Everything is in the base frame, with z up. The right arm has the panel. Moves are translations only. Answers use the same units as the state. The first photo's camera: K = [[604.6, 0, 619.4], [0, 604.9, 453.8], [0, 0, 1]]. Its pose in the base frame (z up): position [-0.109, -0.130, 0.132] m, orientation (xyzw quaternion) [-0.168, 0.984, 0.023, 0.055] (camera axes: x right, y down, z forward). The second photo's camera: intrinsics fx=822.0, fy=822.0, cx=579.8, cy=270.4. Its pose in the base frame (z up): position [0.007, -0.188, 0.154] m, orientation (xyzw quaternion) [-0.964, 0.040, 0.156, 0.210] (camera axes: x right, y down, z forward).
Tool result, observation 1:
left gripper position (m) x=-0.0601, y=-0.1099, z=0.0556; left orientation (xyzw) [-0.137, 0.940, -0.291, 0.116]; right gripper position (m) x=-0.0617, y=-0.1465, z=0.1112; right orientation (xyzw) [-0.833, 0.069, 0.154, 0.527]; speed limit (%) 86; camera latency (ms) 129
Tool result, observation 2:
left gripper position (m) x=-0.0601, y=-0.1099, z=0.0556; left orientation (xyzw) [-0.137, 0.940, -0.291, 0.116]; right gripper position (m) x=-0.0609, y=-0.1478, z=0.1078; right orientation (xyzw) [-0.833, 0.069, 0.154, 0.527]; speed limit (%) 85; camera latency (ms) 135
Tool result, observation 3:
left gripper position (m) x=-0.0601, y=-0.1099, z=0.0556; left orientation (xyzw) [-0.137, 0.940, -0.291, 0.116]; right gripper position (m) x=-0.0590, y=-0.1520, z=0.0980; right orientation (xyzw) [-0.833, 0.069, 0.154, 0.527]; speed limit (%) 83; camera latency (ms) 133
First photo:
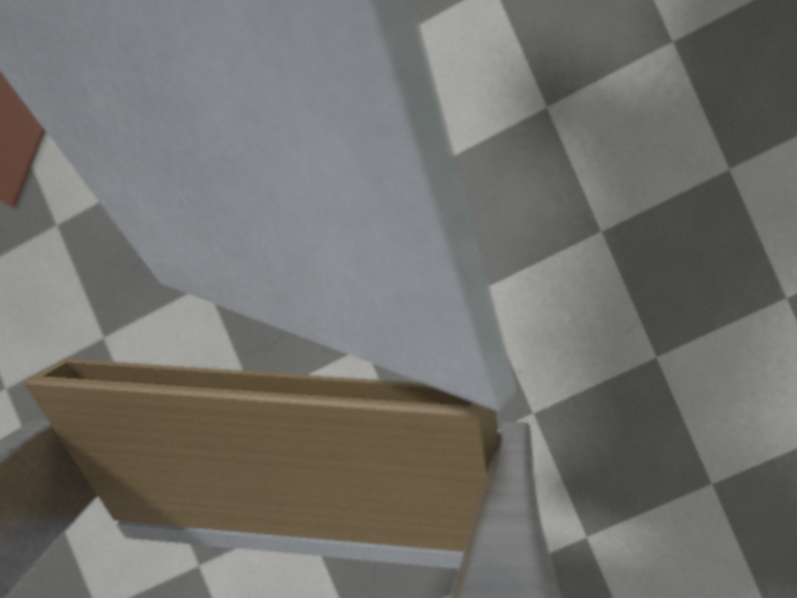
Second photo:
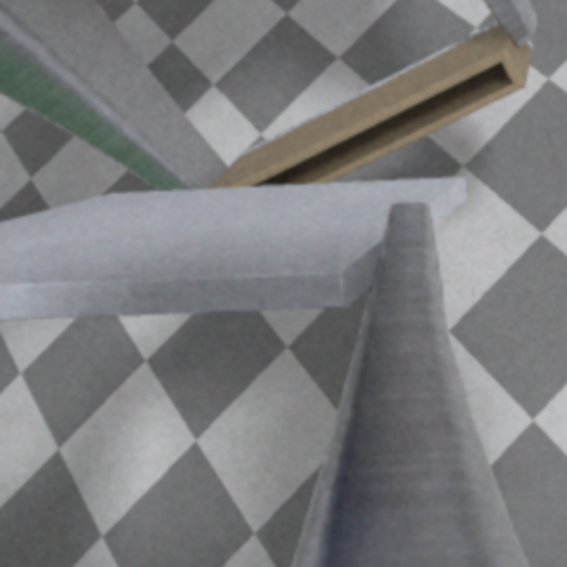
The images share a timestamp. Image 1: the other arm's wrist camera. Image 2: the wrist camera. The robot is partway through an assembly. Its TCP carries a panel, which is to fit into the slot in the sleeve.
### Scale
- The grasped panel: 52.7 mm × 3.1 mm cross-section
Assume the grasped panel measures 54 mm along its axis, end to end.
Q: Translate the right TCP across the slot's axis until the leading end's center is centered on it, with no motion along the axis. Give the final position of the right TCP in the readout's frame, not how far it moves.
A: x=-0.0500, y=-0.1494, z=0.0986
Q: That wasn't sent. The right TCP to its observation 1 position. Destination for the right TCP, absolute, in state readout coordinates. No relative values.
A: x=-0.0617, y=-0.1465, z=0.1112
